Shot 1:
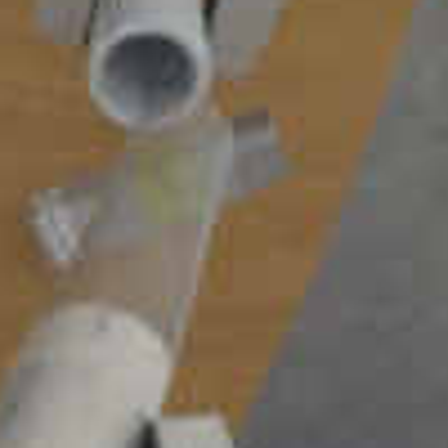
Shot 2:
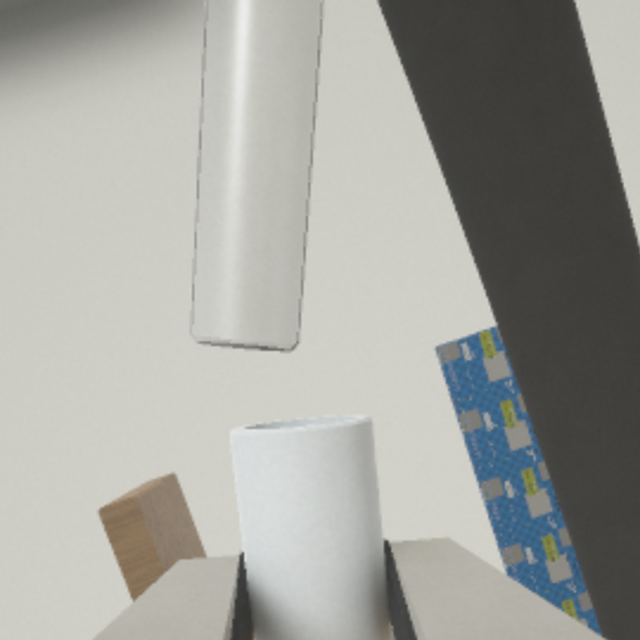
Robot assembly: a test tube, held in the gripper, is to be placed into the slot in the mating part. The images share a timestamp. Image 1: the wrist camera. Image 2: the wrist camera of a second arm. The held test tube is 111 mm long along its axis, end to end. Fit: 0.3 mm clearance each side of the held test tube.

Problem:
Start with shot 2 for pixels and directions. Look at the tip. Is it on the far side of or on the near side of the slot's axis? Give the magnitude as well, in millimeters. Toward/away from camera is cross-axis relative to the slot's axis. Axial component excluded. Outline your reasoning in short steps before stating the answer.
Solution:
Shot 2: tip at (244, 346), slot at (300, 422)
Shot 1: tip at (183, 137), slot at (147, 77)
Let g be the gap along the axis, d the offset away from shot 2's camera, and s the offset to the right in shot 2
s ≈ -6.0 mm
In shot 2 it looks 10.1 mm out along the axis: 1.0 g + 0.07 d = 10.1
In shot 1 it looks 8.4 mm out along the axis: 0.43 g + 0.89 d - 0.18 s = 8.4
Solving: g = 9.9 mm, d = 3.5 mm
Final answer: 3.5 mm to the far side
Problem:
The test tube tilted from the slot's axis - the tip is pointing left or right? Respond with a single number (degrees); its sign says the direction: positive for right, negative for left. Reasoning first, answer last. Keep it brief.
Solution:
Tip at (244, 346)
30 mm back along its center line: (259, 89)
If it were straight, that would be at (214, 91)
The difference has a component of 44.8 px right
At about 8.42 px/mm, that's 44.8 / 8.42 = 5.3 mm
Its back end leans asin(5.3 / 30) = 10° that way, so its tip points left
Final answer: -10
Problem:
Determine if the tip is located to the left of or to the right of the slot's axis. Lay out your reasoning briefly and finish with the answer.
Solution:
Tip at (244, 346), slot at (300, 422)
Gap along the axis ≈ 9.9 mm
Pushed straight in, it lands at (253, 425)
Its miss has a component of 47.4 px left
Scale that way ≈ 7.92 px/mm
Offset = 47.4 / 7.92 = 6.0 mm
Final answer: left
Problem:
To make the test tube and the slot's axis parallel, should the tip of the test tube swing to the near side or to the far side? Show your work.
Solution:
If it were straight, the test tube would be seen about 91° from end-on
It's seen about 87° from end-on
Its back end leans 91 - 87 = 4° to the near side, so its tip points to the far side
Final answer: near side
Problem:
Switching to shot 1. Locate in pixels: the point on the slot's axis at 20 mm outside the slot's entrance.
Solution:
(146, 143)
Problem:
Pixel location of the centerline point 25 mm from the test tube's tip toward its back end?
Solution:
(153, 220)
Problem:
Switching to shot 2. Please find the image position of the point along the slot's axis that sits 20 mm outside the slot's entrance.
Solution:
(283, 256)
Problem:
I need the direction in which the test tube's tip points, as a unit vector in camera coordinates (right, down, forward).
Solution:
[-0.09, 0.96, 0.25]
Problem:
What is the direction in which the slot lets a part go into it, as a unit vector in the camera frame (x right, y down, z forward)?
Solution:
[0.09, 0.97, 0.21]
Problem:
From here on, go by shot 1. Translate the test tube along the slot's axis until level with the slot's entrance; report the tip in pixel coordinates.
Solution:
(182, 105)
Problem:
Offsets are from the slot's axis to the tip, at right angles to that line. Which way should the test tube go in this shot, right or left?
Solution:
It should go left.
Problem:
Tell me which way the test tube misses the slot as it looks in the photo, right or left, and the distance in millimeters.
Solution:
Right, 5.0 millimeters
